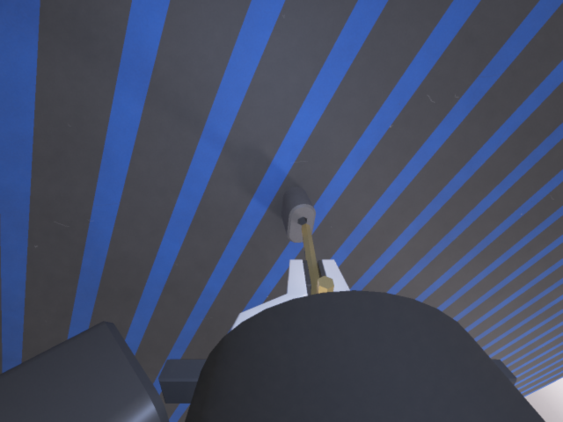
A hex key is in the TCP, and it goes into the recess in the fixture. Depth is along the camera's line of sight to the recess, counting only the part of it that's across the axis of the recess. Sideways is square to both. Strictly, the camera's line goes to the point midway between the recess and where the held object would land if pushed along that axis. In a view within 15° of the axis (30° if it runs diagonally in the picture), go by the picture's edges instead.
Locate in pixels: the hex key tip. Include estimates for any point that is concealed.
[305, 227]
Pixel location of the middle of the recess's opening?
[302, 221]
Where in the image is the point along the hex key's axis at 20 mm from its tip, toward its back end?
[309, 249]
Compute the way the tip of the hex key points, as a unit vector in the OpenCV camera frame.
[0.00, -0.52, 0.85]
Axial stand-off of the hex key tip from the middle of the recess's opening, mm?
2.4 mm
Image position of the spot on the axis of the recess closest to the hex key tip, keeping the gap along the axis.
[303, 223]
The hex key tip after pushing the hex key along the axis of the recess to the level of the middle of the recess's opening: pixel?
[304, 224]
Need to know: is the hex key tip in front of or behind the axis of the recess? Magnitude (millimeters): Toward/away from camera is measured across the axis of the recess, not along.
Behind, 3.2 mm
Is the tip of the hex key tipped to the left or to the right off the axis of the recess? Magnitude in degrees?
Right, 7.9°
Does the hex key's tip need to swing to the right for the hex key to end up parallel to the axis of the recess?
No
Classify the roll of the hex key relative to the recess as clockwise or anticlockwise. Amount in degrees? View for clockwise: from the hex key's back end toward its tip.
Can't tell exactly from this view: somewhere between 17.0° clockwise and 14.0° anticlockwise. A closer look or another angle would help.
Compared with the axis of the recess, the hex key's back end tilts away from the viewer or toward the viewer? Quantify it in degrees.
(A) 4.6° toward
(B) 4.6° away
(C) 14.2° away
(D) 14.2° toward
A
